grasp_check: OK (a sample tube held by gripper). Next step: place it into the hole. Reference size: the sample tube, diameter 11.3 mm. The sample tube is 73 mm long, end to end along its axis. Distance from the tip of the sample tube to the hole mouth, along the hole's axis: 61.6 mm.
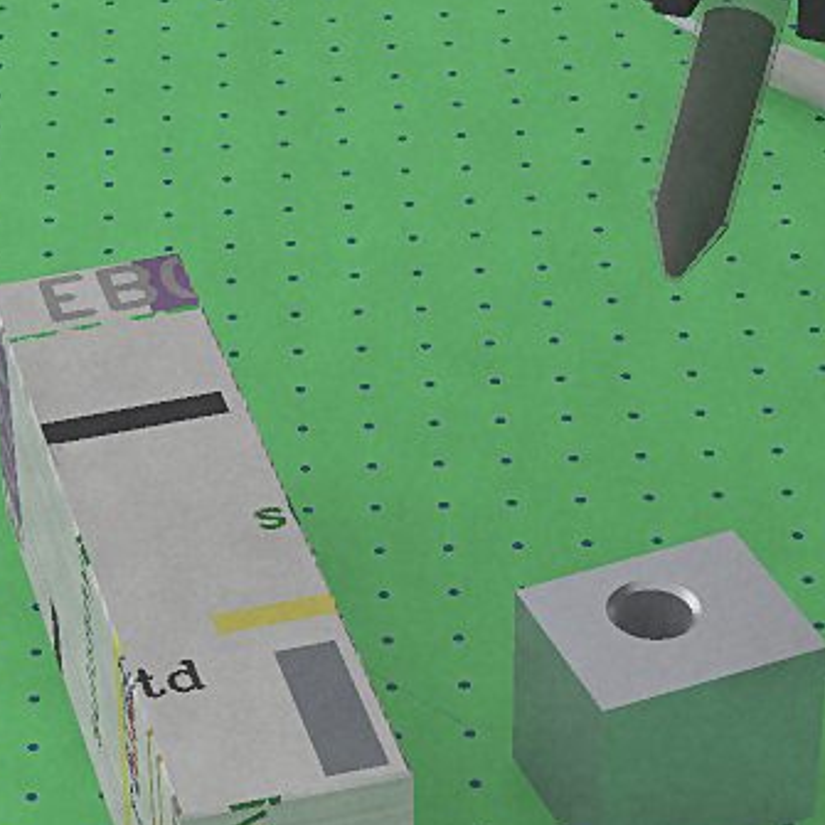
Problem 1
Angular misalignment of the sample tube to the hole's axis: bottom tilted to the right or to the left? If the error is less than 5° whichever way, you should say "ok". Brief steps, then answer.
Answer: Bottom at (672, 277)
30 mm back along its center line: (721, 92)
If it were straight, that would be at (681, 96)
The difference has a component of 40.4 px to the right
At about 7.57 px/mm, that's 40.4 / 7.57 = 5.3 mm
Its top leans asin(5.3 / 30) = 10° that way, so its bottom points to the left
So: left
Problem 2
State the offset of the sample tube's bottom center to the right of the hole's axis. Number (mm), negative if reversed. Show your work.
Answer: Bottom at (672, 277), hole at (653, 609)
Gap along the axis ≈ 61.6 mm
Pushed straight in, it lands at (656, 611)
Its miss has a component of 2.9 px to the right
Scale that way ≈ 6.8 px/mm
Offset = 2.9 / 6.8 = 0.4 mm
So: +0.4
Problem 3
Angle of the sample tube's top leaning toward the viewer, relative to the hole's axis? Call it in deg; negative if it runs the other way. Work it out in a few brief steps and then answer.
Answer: If it were straight, the sample tube would be seen about 55° from end-on
It's seen about 59° from end-on
Its top leans 59 - 55 = 4° away from the viewer, so its bottom points toward the viewer
So: -4
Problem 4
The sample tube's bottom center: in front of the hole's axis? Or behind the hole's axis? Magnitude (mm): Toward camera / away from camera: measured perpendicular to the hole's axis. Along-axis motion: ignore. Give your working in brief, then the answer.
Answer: Bottom at (672, 277), hole at (653, 609)
Gap along the axis ≈ 61.6 mm
Pushed straight in, it lands at (656, 611)
Its miss has a component of 2.4 px toward the viewer
Scale that way ≈ 4.31 px/mm
Offset = 2.4 / 4.31 = 0.6 mm
So: in front, 0.6 mm
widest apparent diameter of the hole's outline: 80 px
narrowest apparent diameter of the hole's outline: 51 px
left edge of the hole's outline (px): (613, 607)
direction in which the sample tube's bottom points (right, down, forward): [-0.10, 0.82, 0.57]
